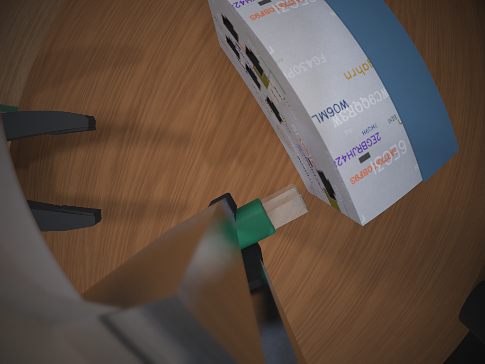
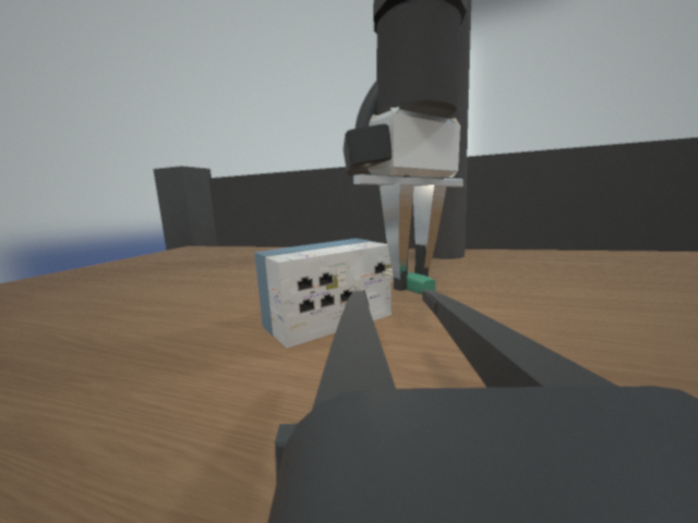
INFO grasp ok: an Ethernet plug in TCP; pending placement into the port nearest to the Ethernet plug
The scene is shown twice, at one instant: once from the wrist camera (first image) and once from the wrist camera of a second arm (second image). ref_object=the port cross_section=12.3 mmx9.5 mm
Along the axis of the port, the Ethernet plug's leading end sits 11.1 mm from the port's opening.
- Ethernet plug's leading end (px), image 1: (300, 197)
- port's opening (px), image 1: (326, 185)
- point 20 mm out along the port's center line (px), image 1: (282, 211)
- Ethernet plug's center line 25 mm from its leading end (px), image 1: (245, 226)
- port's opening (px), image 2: (380, 269)
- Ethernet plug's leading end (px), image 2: (388, 274)
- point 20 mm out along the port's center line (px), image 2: (395, 272)
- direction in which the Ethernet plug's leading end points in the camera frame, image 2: [-0.52, -0.14, 0.84]
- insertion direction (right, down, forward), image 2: [-0.55, -0.14, 0.82]
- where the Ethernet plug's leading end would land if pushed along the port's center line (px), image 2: (379, 272)
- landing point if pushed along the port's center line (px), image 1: (323, 183)
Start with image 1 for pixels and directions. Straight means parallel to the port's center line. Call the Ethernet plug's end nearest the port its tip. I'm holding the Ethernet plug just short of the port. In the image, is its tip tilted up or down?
Down
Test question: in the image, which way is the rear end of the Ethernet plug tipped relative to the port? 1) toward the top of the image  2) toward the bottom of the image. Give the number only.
1
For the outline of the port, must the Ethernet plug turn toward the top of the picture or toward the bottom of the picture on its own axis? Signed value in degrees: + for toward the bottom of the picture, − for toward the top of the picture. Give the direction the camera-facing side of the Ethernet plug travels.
-2
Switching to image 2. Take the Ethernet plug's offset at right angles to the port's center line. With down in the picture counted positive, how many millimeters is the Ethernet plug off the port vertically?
3.3 mm
